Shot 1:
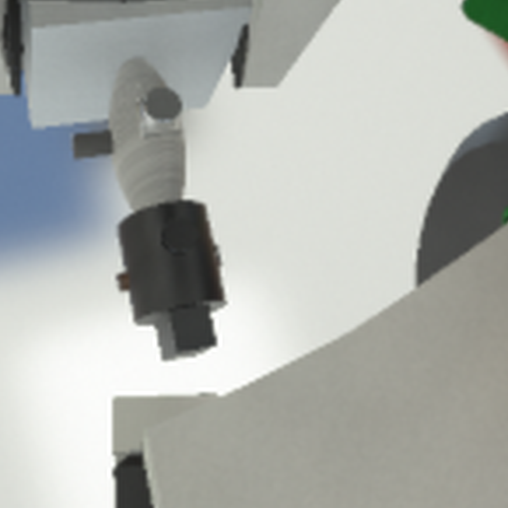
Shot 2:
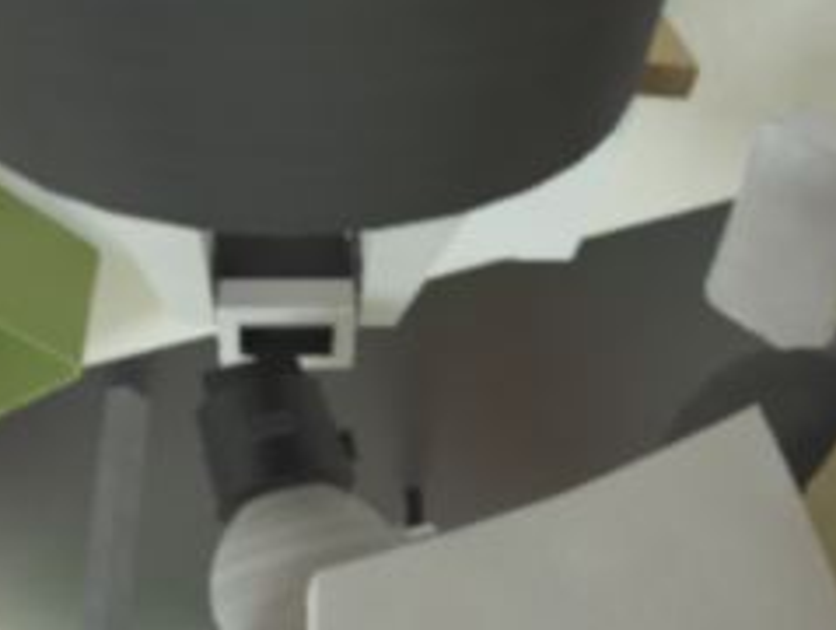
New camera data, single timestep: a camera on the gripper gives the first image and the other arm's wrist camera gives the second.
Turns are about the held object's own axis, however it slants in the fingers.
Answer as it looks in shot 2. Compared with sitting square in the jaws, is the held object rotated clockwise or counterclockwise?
Counterclockwise

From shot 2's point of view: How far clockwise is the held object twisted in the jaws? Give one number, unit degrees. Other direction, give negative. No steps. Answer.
-7

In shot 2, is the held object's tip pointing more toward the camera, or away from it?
Away

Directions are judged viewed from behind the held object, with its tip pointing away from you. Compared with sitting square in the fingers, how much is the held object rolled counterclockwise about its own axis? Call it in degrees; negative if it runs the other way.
7

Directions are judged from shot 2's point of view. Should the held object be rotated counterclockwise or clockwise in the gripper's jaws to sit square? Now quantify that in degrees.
Clockwise, 7°
